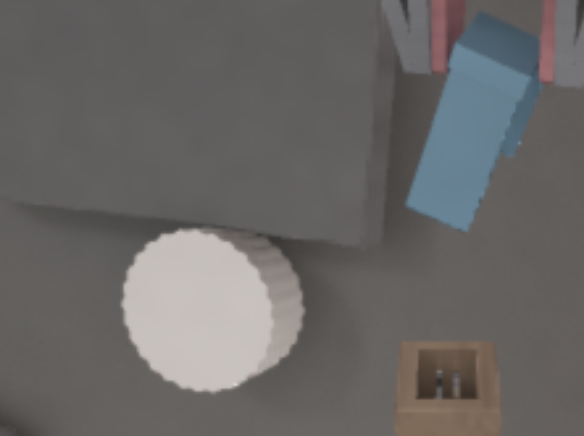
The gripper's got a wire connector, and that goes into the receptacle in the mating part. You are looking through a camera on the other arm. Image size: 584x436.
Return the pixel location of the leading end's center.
x=446, y=200
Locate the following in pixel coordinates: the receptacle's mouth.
x=447, y=373
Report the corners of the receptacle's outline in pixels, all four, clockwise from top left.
x=418, y=349, x=476, y=349, x=479, y=398, x=416, y=398
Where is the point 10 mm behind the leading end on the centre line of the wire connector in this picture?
x=481, y=104
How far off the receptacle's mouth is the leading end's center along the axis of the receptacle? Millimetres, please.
19.0 mm
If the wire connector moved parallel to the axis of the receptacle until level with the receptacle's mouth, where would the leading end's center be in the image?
x=446, y=366
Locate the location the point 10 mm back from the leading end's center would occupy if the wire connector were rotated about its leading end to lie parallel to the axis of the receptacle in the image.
x=446, y=95
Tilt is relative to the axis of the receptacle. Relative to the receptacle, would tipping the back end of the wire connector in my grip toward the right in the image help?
No
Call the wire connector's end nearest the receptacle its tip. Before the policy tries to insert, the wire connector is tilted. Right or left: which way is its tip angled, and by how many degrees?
Left, 20 degrees
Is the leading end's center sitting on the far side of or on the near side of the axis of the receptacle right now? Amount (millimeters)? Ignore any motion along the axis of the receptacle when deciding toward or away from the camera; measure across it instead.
1.6 mm to the far side
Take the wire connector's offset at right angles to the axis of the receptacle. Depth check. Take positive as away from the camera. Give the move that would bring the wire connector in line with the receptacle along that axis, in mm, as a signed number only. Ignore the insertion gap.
-1.6
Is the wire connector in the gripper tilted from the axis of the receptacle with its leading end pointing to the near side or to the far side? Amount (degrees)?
6° to the far side
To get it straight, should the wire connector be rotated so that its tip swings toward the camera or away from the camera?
Toward the camera
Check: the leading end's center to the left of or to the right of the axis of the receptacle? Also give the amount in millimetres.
0.1 mm left
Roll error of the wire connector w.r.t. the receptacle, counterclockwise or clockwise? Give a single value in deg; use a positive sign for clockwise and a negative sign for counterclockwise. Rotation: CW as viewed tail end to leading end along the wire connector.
11
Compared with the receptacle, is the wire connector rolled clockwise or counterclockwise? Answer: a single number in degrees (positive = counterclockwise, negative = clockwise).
-11
